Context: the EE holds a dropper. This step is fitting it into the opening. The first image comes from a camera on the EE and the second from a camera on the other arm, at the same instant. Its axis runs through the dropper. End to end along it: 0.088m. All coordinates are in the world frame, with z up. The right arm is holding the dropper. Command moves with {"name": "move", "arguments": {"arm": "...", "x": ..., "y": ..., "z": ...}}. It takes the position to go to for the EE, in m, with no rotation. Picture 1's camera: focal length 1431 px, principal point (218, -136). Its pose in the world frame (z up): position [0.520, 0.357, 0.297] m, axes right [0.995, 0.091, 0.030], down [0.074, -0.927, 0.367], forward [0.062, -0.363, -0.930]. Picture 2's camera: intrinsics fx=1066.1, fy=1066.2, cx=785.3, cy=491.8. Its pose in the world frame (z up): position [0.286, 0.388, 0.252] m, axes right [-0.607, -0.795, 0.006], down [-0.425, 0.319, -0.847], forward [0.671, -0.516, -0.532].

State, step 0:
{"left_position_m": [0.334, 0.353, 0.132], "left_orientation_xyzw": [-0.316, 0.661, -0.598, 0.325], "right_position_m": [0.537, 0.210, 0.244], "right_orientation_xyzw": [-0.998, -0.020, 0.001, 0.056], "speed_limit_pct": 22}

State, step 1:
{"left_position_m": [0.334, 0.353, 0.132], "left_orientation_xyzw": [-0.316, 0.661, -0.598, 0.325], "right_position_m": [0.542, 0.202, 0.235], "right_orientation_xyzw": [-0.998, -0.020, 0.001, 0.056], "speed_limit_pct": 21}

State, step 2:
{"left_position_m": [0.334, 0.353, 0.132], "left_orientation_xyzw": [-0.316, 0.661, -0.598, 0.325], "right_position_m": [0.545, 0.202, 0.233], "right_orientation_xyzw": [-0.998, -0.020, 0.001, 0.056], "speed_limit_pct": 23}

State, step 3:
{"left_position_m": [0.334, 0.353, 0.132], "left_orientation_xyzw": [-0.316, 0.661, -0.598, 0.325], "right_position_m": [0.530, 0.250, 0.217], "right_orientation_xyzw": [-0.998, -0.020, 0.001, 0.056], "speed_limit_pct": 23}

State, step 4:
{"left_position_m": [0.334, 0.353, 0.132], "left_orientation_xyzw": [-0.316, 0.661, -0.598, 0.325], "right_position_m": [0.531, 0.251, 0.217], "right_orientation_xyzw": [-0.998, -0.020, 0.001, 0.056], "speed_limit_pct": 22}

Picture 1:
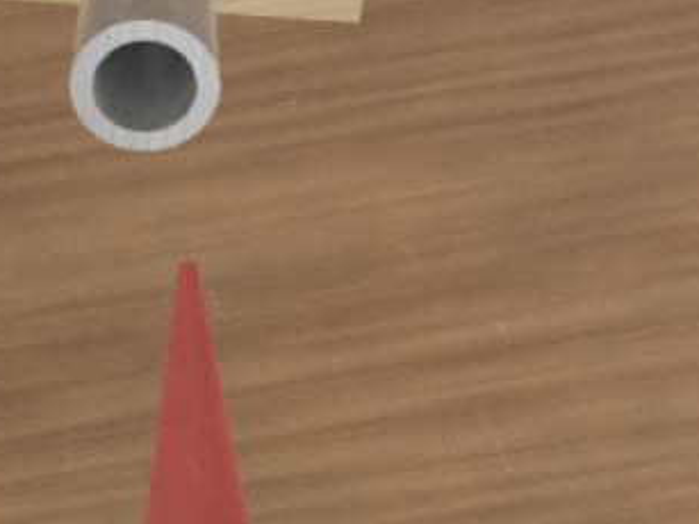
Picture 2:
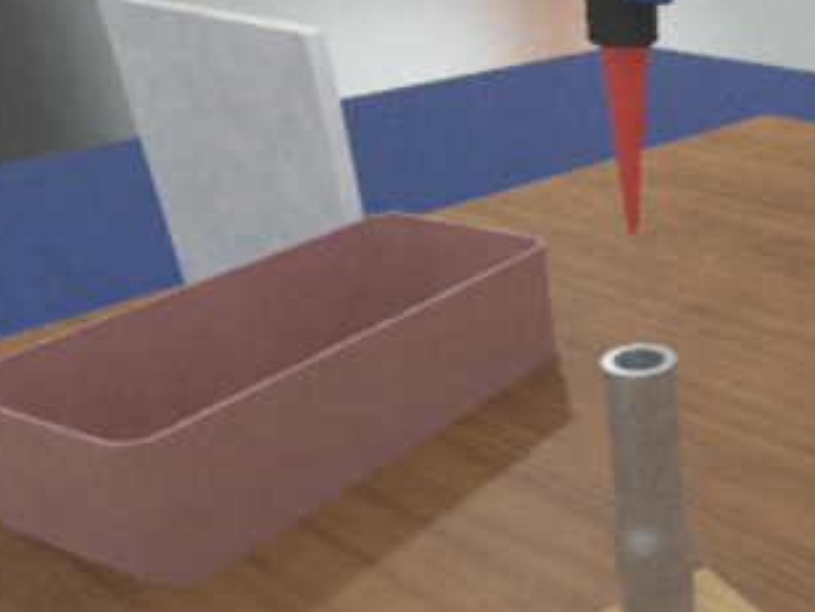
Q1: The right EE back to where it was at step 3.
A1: {"name": "move", "arguments": {"arm": "right", "x": 0.530, "y": 0.250, "z": 0.217}}
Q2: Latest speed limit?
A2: 22%
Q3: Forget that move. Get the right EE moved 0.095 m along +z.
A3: {"name": "move", "arguments": {"arm": "right", "x": 0.531, "y": 0.251, "z": 0.312}}
